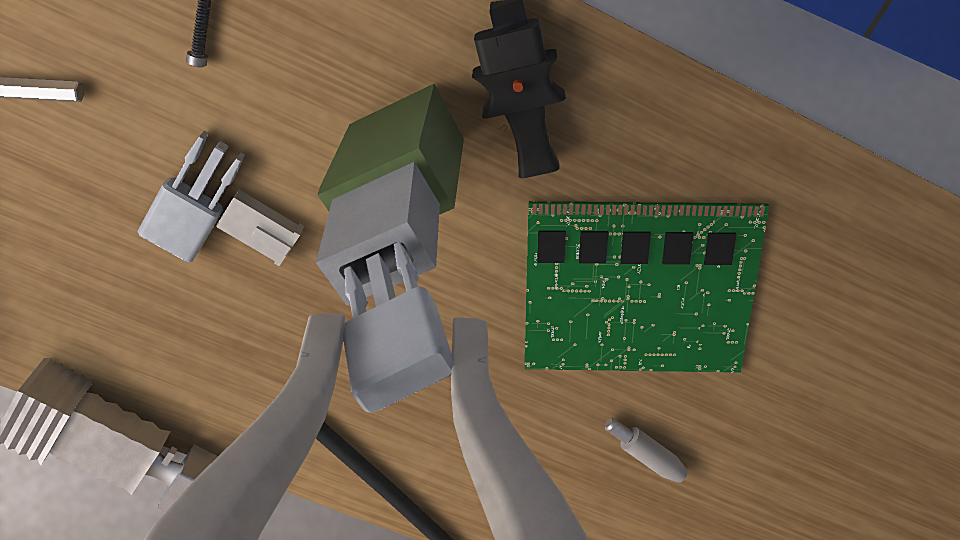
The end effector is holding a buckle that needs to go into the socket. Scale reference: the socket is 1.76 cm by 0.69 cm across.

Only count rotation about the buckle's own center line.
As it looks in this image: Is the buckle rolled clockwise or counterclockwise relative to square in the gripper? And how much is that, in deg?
counterclockwise, 26°
